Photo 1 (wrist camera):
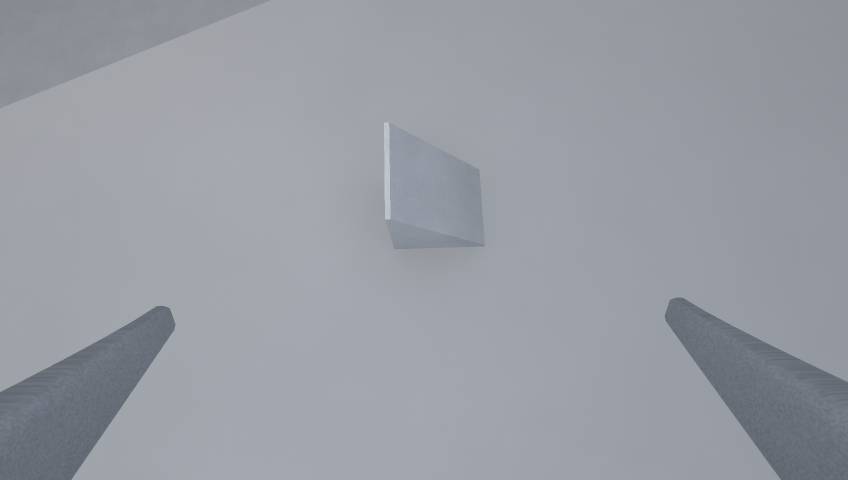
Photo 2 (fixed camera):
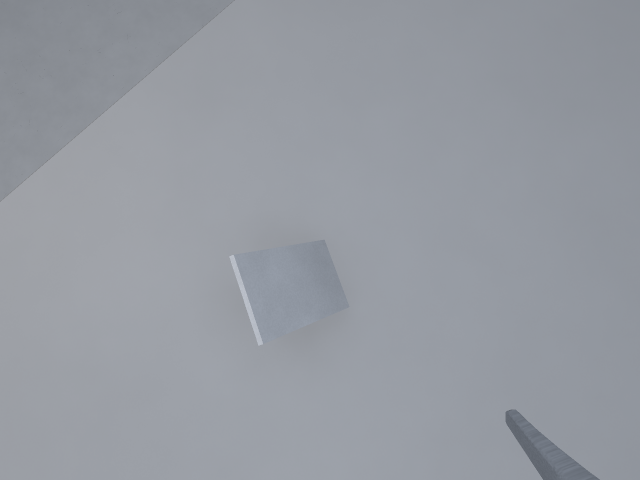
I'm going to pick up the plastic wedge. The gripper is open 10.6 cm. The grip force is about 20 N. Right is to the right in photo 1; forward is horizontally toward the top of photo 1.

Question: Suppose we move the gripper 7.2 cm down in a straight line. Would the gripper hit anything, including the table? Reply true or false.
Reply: false
